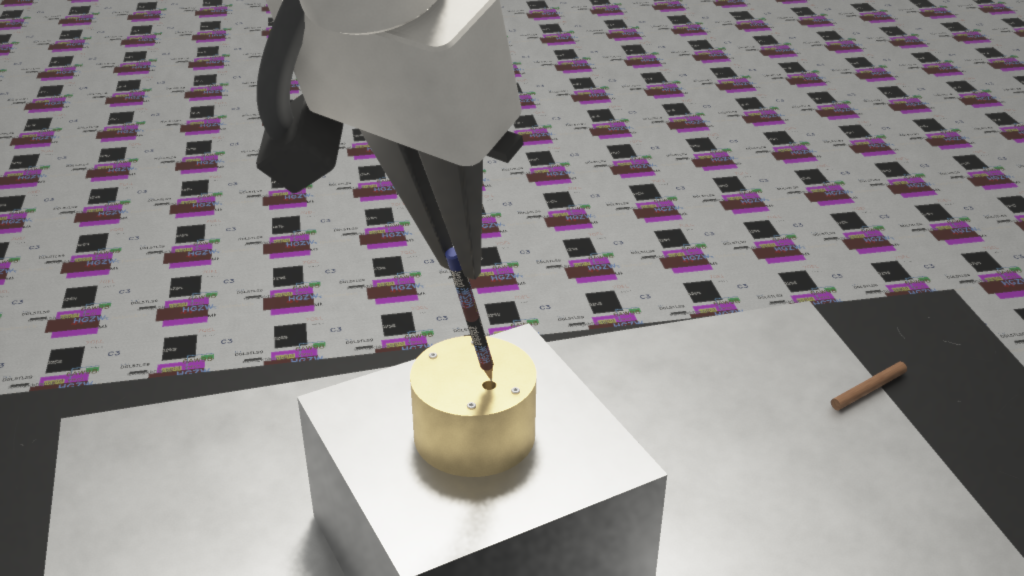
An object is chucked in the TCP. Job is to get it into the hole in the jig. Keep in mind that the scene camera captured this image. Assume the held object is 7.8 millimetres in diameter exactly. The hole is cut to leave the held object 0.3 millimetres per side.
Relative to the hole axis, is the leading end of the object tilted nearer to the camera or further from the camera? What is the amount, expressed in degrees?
16° further
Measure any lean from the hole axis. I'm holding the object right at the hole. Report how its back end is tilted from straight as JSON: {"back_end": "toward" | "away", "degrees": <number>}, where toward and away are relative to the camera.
{"back_end": "toward", "degrees": 16}
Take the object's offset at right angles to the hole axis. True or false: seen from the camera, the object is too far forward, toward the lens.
False
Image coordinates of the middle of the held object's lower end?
(491, 381)
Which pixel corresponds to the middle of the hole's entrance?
(489, 385)
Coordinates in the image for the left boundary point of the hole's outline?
(481, 385)
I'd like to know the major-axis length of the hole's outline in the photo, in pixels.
15
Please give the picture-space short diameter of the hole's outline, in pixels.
9
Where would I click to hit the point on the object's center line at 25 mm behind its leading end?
(484, 356)
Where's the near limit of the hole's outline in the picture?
(489, 389)
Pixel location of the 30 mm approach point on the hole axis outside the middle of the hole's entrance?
(488, 343)
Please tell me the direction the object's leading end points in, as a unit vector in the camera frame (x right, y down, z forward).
[0.16, 0.62, 0.77]
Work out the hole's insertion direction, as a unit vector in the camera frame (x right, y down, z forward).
[0.00, 0.82, 0.57]
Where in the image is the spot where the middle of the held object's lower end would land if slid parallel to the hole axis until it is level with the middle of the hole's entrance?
(491, 382)
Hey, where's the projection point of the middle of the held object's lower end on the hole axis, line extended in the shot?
(489, 383)
